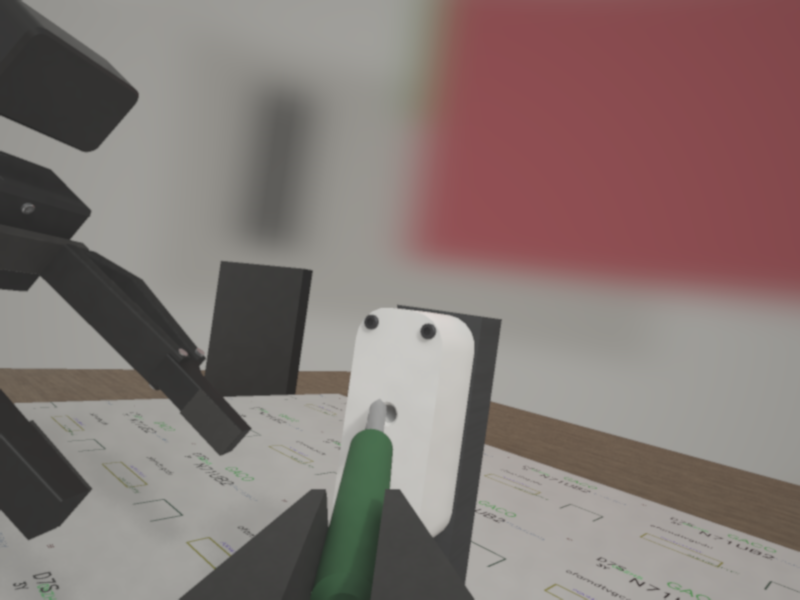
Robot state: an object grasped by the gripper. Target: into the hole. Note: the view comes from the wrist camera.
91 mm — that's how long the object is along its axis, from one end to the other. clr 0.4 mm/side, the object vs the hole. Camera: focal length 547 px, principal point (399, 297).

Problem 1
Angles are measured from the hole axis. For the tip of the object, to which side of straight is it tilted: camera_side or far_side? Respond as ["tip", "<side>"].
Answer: ["tip", "far_side"]

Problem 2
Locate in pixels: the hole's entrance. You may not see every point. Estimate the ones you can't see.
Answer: (387, 413)

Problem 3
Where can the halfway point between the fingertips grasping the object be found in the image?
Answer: (357, 526)

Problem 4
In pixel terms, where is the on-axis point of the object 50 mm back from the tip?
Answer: (366, 479)

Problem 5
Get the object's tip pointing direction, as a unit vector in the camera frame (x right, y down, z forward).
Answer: [0.03, -0.18, 0.98]

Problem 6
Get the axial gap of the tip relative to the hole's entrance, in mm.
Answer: 3.1 mm

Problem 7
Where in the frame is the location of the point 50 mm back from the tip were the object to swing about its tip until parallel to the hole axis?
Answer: (273, 418)

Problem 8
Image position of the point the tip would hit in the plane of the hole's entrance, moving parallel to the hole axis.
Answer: (384, 398)
